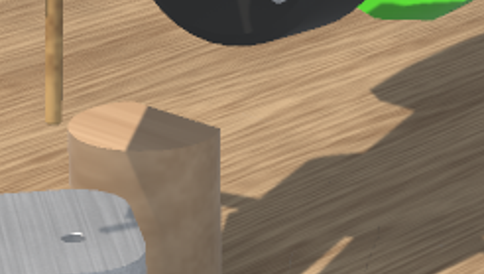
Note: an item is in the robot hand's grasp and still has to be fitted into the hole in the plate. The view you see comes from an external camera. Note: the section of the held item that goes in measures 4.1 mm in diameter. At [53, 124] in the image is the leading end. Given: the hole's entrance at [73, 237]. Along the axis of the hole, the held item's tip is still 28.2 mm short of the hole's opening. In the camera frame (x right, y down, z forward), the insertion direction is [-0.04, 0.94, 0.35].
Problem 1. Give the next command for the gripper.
Tilt the item's top 2° left and 8° toward the camera, pivoting on its leading end. Move the item 3.9 mm right and 2.5 mm toward the camera. Then guide it straight in.

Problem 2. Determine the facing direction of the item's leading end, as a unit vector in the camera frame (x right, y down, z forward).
[-0.05, 0.98, 0.21]

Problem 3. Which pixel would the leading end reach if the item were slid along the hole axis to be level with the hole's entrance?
[57, 234]

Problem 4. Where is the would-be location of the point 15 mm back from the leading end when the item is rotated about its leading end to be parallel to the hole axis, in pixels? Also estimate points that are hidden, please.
[51, 63]
